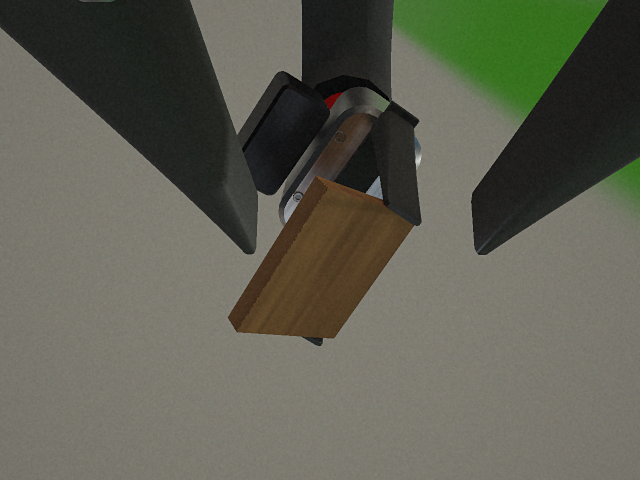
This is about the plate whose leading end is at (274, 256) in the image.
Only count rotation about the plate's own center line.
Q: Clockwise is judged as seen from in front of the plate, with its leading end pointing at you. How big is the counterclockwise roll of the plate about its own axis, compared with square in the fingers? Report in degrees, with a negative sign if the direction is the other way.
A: 4.4
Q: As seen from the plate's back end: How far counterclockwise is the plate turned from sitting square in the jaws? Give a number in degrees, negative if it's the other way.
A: -4.4
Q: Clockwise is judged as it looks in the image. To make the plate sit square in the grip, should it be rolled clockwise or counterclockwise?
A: clockwise
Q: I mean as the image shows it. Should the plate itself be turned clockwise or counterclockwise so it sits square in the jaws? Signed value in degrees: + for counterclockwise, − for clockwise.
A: -4.4
